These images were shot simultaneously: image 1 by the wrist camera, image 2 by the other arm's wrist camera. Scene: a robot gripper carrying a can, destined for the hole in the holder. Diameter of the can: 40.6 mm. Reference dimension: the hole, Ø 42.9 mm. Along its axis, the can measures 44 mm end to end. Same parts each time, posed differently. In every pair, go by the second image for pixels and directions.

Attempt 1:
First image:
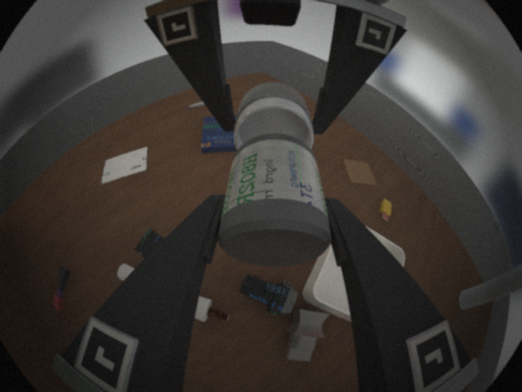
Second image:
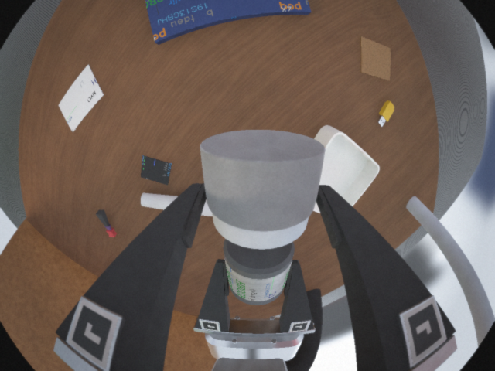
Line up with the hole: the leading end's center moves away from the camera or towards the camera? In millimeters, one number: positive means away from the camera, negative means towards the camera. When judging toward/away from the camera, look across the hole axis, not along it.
0

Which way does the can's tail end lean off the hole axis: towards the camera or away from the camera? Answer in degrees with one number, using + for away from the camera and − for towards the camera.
0

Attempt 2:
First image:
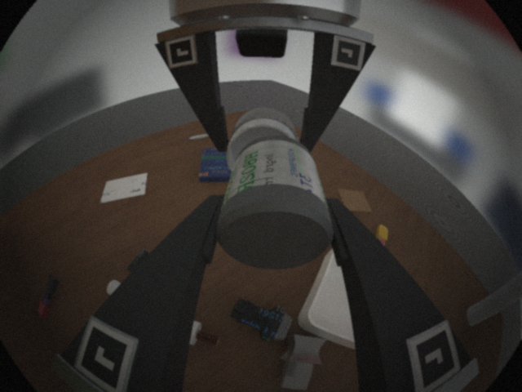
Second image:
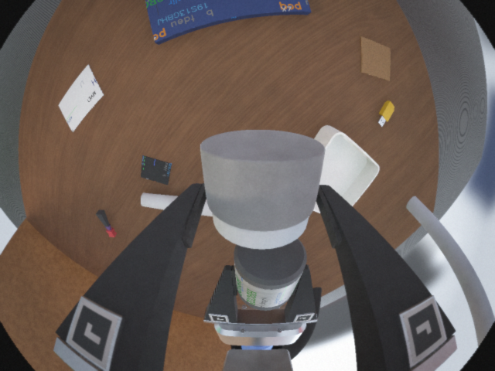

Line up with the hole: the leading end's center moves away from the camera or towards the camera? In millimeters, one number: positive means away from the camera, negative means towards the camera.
5

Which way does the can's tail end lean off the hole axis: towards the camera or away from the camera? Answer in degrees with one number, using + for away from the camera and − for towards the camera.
3

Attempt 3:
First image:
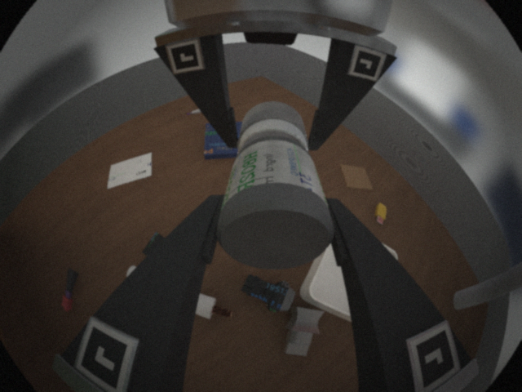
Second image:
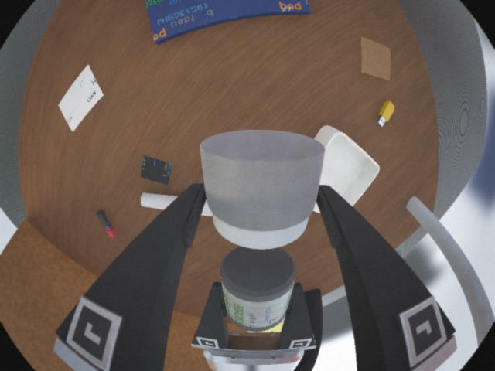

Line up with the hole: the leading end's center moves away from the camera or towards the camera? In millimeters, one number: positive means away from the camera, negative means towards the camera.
13

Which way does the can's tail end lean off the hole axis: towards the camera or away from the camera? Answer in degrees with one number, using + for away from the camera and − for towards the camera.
-10
